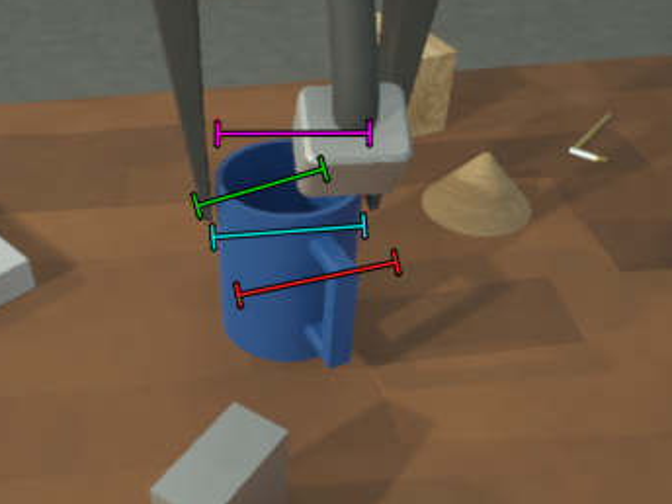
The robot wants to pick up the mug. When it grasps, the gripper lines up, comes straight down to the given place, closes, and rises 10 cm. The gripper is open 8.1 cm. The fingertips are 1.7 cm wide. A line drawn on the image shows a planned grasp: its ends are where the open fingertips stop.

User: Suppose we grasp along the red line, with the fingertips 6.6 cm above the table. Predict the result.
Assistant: It's held firmly, and lifts cleanly.
